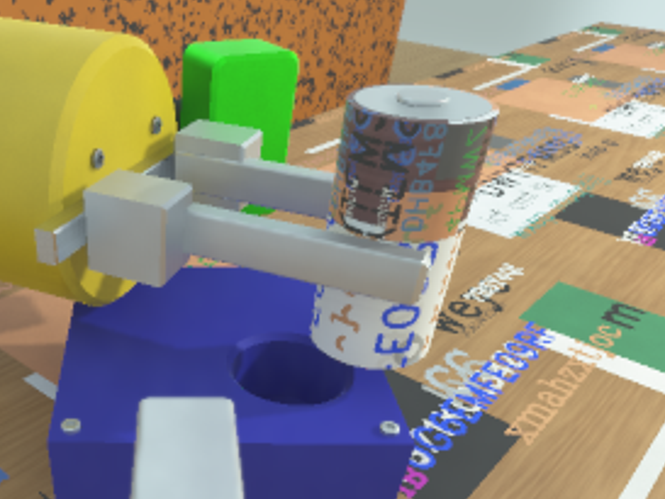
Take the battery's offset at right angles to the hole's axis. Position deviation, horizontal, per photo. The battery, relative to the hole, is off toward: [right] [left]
Right
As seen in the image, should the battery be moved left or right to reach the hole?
Left
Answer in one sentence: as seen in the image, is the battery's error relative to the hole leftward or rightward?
Its error is rightward.
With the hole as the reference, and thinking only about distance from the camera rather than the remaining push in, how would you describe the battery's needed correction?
Closer to the camera
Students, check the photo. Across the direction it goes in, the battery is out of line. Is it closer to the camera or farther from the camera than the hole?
Farther
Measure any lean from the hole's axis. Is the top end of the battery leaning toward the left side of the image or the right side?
Left side
